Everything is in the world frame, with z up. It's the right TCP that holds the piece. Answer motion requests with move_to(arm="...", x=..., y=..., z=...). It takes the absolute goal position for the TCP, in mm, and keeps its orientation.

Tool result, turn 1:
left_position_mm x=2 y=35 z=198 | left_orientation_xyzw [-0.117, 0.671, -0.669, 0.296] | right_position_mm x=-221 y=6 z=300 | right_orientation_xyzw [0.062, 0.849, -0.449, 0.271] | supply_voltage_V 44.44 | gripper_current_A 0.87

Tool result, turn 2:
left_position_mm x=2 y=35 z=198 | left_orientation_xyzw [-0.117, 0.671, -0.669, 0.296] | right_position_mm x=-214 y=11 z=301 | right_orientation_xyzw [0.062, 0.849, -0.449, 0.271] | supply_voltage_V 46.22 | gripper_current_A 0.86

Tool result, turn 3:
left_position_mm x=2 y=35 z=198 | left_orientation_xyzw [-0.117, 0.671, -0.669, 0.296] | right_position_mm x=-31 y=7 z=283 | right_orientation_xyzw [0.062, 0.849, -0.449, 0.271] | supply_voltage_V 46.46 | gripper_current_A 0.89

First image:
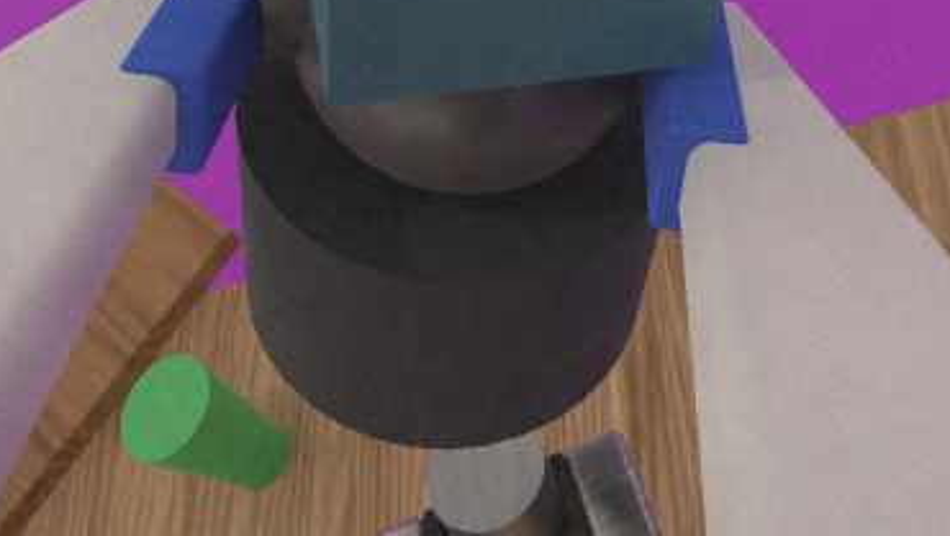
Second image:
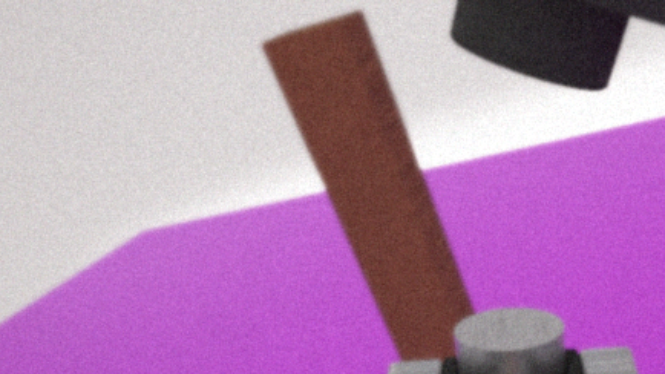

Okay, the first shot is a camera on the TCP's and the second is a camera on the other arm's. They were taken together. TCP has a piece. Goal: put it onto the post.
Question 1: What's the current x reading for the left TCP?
2 mm
